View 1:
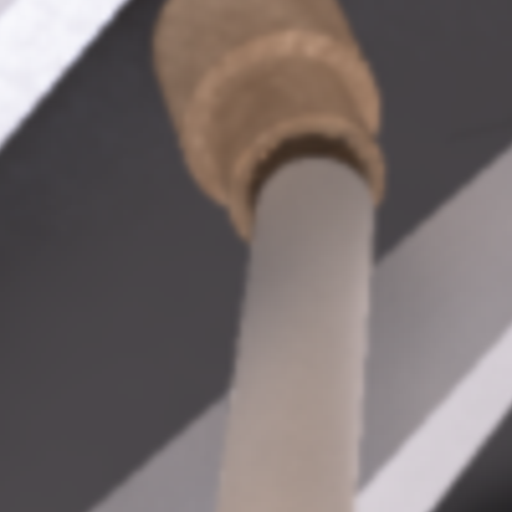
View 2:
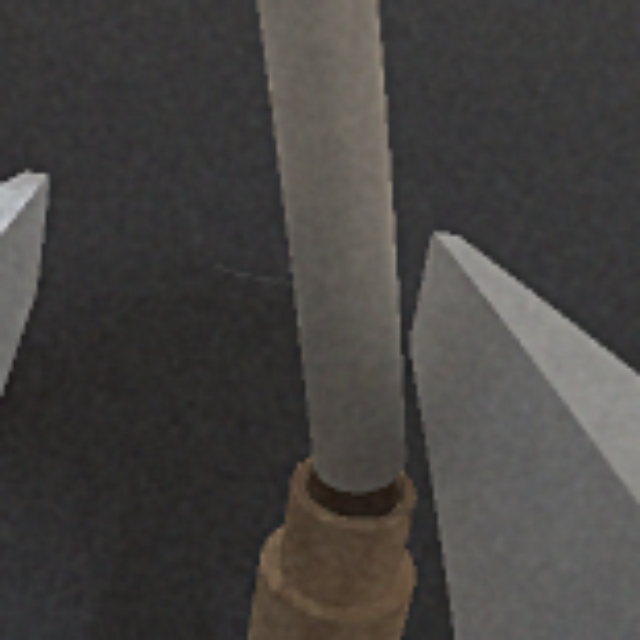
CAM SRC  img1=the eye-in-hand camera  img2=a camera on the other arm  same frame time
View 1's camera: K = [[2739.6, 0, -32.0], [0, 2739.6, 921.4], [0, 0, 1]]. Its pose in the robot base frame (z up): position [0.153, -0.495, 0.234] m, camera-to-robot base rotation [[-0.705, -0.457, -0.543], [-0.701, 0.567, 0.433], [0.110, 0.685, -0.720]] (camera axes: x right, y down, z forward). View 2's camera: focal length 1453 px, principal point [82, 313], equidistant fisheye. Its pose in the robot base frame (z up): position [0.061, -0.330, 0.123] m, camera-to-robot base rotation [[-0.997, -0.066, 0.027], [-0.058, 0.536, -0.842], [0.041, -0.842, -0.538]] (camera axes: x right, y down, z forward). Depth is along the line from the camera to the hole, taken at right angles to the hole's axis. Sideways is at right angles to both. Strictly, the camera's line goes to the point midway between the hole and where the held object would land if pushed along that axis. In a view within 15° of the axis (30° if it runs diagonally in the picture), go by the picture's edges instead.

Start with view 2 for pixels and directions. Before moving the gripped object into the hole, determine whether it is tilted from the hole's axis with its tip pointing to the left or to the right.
right
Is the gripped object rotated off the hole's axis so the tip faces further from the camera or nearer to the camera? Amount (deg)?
further, 10 degrees
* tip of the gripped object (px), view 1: [315, 212]
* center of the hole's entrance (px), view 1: [307, 190]
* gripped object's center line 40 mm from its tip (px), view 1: [290, 458]
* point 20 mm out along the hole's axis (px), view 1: [357, 314]
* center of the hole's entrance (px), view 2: [354, 485]
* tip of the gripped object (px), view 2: [359, 458]
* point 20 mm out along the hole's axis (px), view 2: [384, 326]
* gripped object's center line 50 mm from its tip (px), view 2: [321, 37]
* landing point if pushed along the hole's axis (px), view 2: [354, 486]
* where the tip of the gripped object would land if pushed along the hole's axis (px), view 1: [306, 190]
